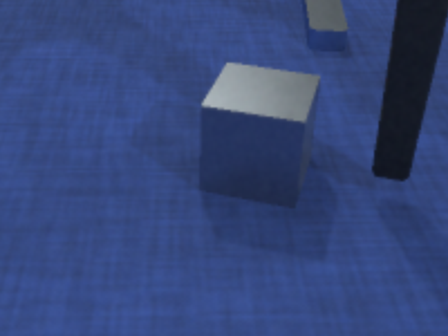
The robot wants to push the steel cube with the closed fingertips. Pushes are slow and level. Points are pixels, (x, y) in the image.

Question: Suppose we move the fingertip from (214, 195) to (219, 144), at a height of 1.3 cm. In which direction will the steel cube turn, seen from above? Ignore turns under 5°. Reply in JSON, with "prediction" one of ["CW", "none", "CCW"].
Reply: {"prediction": "CW"}
